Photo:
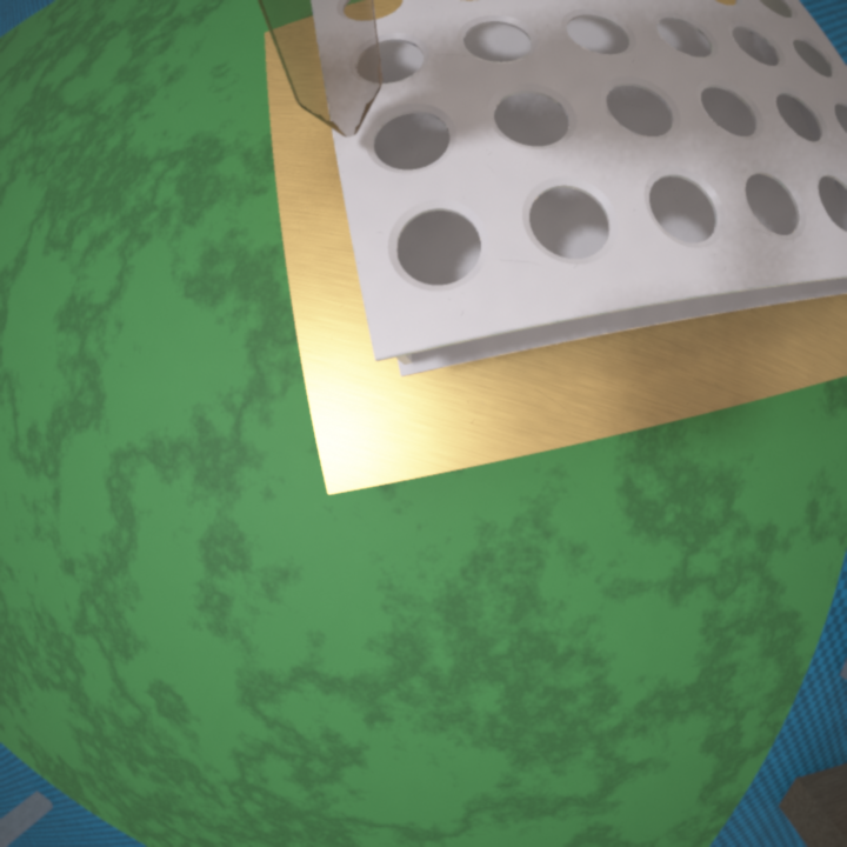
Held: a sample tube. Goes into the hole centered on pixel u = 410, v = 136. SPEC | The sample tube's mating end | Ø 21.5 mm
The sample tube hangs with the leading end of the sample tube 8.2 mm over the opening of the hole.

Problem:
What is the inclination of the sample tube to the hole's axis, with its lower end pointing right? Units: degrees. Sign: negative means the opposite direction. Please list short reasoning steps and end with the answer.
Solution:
Lower end at (349,129)
30 mm back along its center line: (330,53)
If it were straight, that would be at (315,58)
The difference has a component of 15.5 px right
At about 4.58 px/mm, that's 15.5 / 4.58 = 3.4 mm
Its tail end leans asin(3.4 / 30) = 7° that way, so its lower end points left
Answer: -7
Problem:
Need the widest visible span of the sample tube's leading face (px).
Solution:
20 px
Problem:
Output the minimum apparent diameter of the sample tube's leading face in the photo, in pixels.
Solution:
14 px
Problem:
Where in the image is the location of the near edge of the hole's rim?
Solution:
(421,165)
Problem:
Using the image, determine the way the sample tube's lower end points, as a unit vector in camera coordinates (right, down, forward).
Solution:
[0.01, 0.03, 1.00]
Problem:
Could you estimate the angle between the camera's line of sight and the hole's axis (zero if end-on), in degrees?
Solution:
37 deg
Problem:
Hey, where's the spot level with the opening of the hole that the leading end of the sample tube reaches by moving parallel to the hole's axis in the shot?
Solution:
(356,145)
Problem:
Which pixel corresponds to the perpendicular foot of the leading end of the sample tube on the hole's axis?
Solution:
(406,119)
